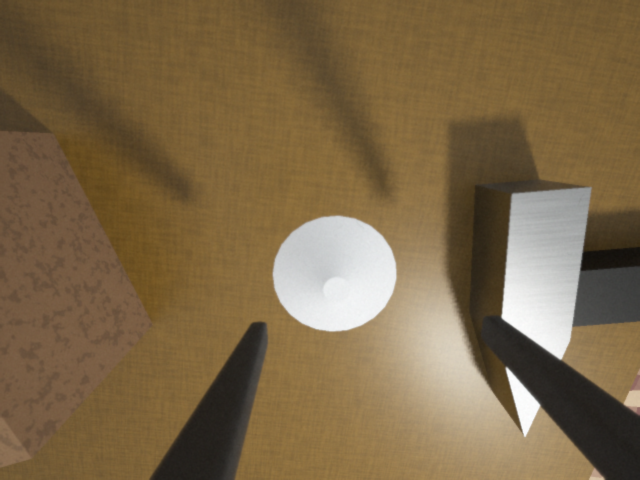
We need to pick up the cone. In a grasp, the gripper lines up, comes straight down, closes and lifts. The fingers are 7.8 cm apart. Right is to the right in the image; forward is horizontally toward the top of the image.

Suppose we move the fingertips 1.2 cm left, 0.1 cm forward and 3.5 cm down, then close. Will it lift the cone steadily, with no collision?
No.

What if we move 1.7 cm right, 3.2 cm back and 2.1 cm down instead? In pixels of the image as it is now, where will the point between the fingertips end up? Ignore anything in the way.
(401, 366)

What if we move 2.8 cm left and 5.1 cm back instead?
(299, 443)
